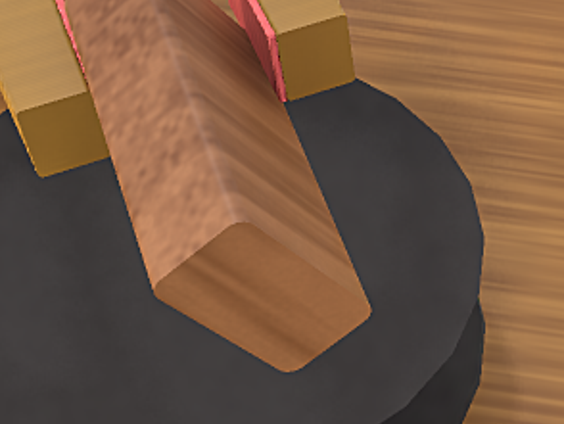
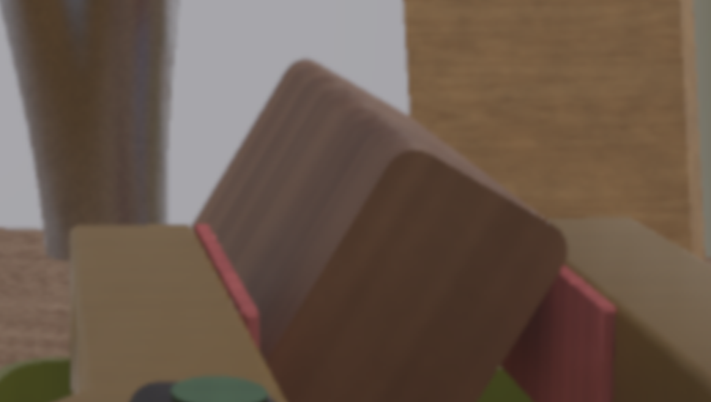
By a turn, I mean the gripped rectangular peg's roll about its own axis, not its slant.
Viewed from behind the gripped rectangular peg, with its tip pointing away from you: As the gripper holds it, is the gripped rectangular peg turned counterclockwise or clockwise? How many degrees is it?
31° clockwise
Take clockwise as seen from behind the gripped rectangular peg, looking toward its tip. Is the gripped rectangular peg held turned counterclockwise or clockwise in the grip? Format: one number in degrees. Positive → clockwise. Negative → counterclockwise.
31
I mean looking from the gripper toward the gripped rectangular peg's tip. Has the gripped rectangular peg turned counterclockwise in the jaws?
No
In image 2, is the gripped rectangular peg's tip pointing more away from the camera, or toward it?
Away
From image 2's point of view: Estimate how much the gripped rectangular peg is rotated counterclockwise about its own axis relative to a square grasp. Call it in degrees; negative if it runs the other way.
-31
